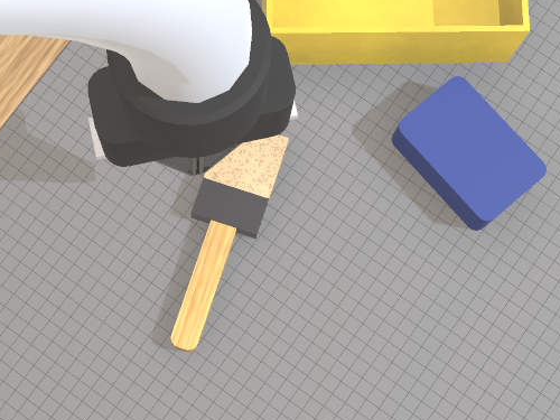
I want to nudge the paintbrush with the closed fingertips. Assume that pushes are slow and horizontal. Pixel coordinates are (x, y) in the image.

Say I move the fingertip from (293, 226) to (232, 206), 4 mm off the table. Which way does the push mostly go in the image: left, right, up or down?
left

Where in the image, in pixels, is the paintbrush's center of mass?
(226, 218)

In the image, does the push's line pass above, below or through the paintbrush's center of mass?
Above it

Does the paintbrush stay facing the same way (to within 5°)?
No.
